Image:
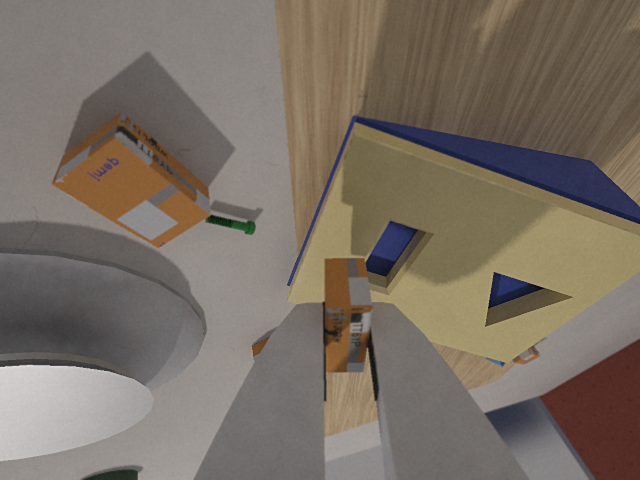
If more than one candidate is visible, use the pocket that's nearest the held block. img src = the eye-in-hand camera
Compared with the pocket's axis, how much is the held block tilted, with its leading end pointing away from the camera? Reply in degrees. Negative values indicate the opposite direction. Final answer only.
+2
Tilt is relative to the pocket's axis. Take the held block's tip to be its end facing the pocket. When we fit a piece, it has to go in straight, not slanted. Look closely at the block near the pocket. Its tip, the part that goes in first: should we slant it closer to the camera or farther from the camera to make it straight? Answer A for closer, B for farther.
A
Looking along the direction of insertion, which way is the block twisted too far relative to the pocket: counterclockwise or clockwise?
counterclockwise
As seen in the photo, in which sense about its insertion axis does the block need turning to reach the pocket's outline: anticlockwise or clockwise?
clockwise
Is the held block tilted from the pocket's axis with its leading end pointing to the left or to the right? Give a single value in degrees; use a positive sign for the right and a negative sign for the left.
-6
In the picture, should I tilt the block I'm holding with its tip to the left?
No
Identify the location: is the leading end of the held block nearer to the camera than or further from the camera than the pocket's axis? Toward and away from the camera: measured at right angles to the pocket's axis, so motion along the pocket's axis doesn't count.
nearer
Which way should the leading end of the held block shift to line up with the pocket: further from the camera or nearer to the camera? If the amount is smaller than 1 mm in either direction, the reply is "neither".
further
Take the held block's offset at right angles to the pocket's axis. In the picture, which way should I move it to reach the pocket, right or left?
right
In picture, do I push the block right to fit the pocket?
Yes
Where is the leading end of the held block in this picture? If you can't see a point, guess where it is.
(342, 290)
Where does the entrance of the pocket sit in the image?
(388, 260)
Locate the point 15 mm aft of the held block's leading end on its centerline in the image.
(345, 329)
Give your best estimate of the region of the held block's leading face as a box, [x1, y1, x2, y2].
[326, 258, 361, 318]
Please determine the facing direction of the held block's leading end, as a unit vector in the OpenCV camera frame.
[0.00, -0.62, 0.78]
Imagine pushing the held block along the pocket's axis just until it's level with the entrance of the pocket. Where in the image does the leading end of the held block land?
(344, 257)
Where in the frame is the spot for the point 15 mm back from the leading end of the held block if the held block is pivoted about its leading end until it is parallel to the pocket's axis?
(339, 330)
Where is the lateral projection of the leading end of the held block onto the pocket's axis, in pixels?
(391, 294)
